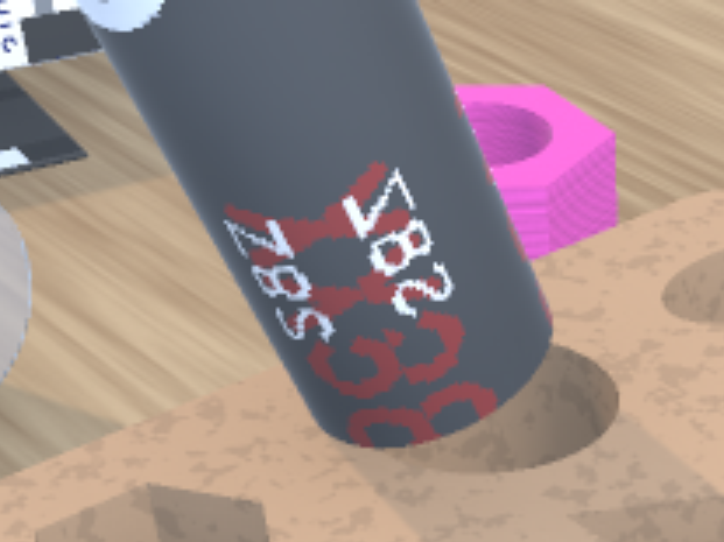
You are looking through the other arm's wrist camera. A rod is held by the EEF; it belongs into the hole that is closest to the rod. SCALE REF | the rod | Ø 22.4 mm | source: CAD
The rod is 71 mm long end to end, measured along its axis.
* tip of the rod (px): (429, 357)
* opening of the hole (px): (486, 401)
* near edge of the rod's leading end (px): (440, 438)
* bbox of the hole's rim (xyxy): [350, 336, 618, 473]
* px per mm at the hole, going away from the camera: 5.9
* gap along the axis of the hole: 0.47 cm
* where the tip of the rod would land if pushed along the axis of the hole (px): (434, 405)

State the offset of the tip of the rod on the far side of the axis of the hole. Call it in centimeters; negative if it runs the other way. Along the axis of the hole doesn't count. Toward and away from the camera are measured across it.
-0.02

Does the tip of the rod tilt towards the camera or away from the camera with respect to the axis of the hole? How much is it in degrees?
away, 7°

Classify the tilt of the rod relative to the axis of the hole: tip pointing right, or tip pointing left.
right

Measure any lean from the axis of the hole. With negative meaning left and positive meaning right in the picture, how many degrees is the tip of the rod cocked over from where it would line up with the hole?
18°

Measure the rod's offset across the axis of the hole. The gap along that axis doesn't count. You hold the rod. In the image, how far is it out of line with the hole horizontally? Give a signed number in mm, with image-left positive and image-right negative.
+4.5 mm
